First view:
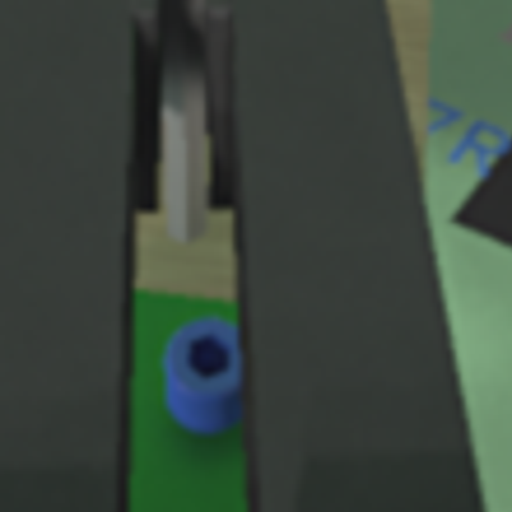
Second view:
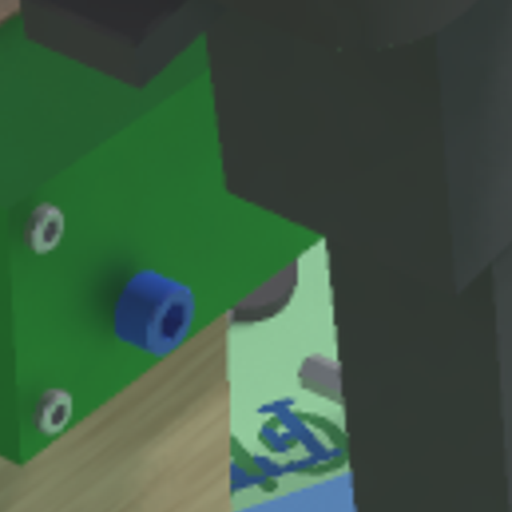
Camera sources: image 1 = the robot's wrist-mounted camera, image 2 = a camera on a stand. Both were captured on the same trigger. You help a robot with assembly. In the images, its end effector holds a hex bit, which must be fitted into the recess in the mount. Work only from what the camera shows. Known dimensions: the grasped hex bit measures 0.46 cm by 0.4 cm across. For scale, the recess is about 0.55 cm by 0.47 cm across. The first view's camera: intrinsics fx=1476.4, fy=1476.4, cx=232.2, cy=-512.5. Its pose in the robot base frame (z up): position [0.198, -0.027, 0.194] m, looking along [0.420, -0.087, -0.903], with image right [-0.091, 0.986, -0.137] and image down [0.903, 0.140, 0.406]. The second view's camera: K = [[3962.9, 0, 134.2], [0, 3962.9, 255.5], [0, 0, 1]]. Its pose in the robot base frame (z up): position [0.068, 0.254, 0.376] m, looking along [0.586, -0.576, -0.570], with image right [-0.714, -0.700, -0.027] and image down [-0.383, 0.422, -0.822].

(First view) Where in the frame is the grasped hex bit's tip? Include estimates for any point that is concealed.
(186,226)

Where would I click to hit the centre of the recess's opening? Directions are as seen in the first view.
(208,355)

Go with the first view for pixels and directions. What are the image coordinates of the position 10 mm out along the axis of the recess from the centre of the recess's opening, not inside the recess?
(208,292)

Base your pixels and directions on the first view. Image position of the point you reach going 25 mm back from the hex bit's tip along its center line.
(183,42)

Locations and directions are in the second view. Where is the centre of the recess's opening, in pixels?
(172,321)

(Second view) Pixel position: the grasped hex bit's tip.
(307,369)

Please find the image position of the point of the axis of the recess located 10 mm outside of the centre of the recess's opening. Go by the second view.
(235,350)

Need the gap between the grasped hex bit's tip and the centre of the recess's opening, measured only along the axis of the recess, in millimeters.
19 mm

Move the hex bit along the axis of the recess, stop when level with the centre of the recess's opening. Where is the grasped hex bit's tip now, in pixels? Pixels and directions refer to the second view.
(183,314)

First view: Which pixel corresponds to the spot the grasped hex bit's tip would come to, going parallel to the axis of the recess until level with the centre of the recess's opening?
(189,352)

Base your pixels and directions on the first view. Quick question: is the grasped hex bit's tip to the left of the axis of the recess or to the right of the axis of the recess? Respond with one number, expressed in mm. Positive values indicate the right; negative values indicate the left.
-2
